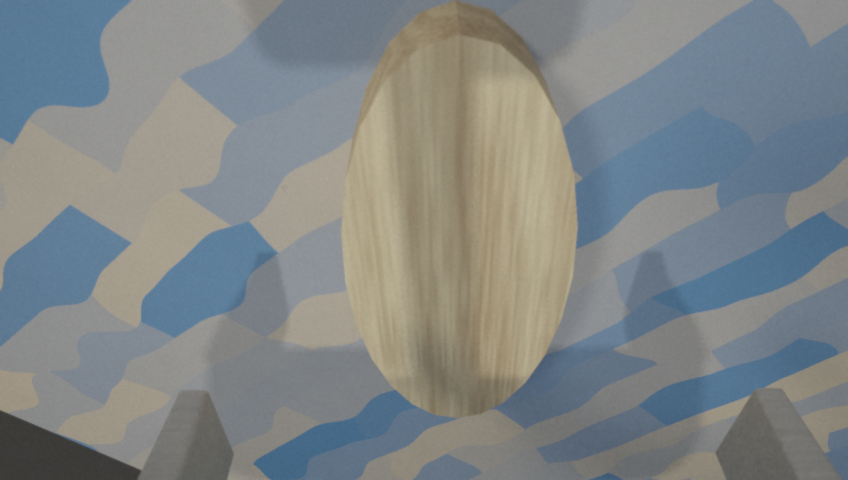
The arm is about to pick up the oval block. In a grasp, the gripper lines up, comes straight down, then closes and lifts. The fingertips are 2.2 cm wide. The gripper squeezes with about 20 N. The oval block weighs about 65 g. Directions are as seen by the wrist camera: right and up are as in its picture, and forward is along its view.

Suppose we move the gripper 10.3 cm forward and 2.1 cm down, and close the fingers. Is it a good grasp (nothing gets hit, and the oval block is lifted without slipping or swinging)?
No
